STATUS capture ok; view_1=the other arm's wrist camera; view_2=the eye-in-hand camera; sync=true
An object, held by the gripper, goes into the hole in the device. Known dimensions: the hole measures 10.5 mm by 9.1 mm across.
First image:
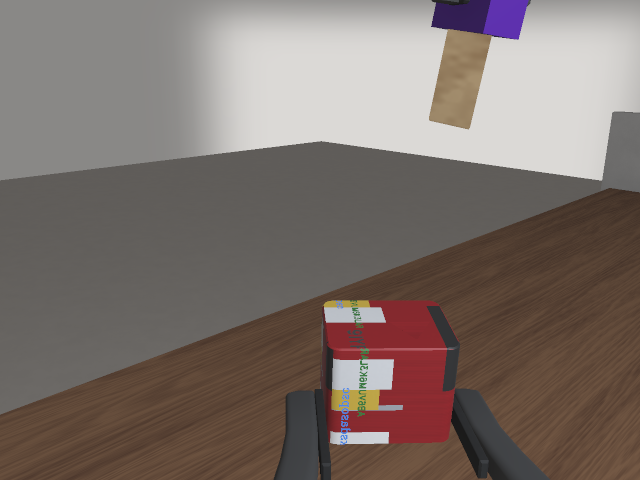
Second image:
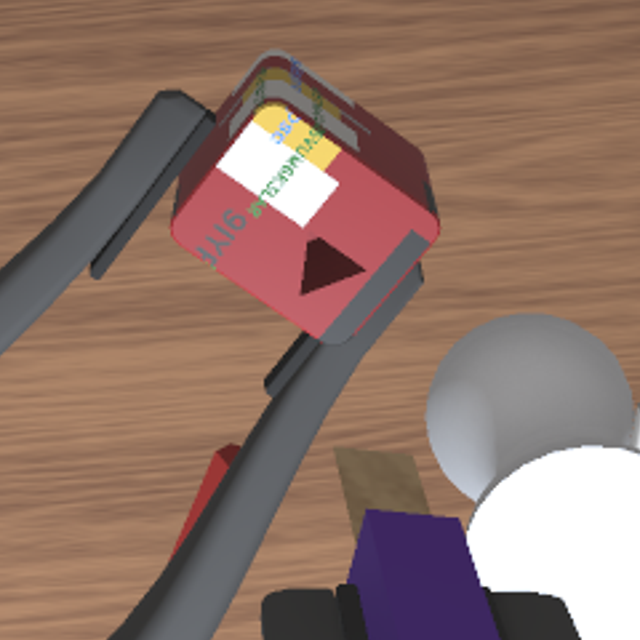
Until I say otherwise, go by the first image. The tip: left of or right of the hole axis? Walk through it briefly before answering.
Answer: Tip at (452, 124), hole at (411, 327)
Gap along the axis ≈ 50.8 mm
Pushed straight in, it lands at (432, 328)
Its miss has a component of 20.1 px right
Scale that way ≈ 4.06 px/mm
Offset = 20.1 / 4.06 = 5.0 mm
So: right

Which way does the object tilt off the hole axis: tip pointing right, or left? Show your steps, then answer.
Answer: Tip at (452, 124)
20 mm back along its center line: (474, 29)
If it were straight, that would be at (462, 28)
The difference has a component of 12.2 px right
At about 4.9 px/mm, that's 12.2 / 4.9 = 2.5 mm
Its rear end leans asin(2.5 / 20) = 7° that way, so its tip points left
So: left

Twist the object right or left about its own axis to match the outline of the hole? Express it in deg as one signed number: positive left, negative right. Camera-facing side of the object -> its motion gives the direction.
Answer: 26
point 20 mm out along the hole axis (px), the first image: (418, 253)
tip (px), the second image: (367, 469)
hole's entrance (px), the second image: (325, 265)
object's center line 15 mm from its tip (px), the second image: (388, 550)
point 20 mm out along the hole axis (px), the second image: (328, 326)
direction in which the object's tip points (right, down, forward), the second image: [-0.09, -0.47, 0.88]
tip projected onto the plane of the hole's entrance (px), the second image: (350, 287)

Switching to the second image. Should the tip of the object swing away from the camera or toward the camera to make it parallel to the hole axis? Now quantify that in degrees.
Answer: 5° away

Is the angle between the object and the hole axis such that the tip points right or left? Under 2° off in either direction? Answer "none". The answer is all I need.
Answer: left

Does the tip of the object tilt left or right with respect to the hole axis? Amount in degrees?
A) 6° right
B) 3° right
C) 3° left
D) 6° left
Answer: D
